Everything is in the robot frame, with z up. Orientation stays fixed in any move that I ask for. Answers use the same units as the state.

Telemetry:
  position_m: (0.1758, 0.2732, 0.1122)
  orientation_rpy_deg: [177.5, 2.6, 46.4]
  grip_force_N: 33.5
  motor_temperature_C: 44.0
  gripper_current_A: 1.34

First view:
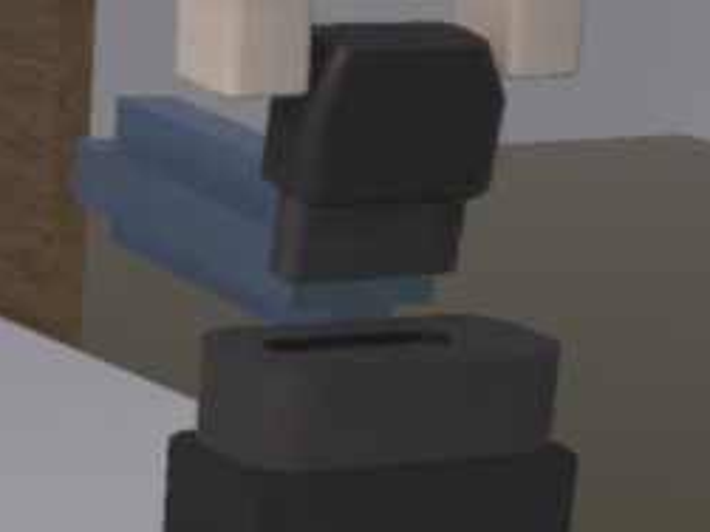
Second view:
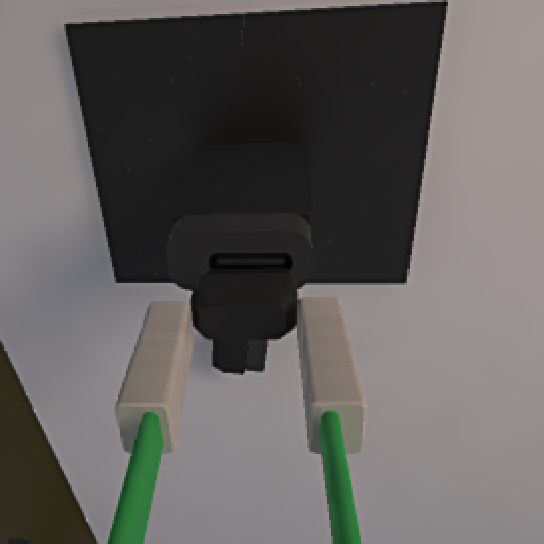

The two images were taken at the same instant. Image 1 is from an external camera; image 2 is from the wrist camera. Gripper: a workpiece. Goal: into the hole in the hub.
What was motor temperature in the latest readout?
44.0 C

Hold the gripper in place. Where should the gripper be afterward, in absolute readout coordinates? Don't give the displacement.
(0.1758, 0.2732, 0.1122)
